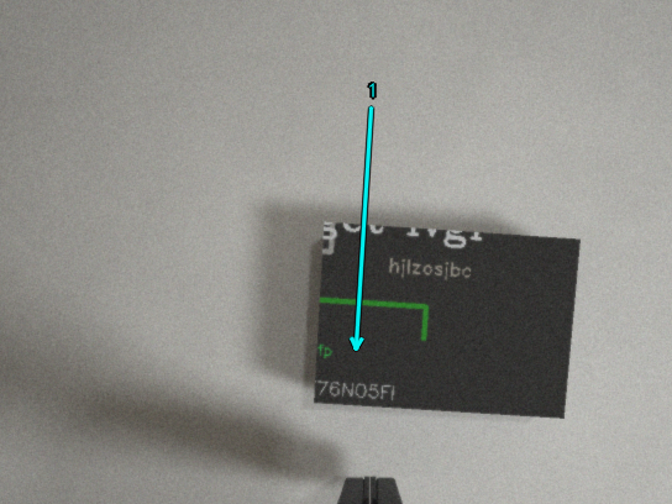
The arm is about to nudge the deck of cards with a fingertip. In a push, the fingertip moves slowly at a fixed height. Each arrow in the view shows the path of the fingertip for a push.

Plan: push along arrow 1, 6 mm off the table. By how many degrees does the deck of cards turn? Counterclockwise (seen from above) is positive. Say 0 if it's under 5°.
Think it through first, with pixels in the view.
The push goes from (371, 107) to (356, 348).
In the view, it goes mostly down.
The center of mass is at (441, 320).
The push's line passes left of the center of mass.
Pushing down, left of the center of mass, turns it counterclockwise.
Answer: 44
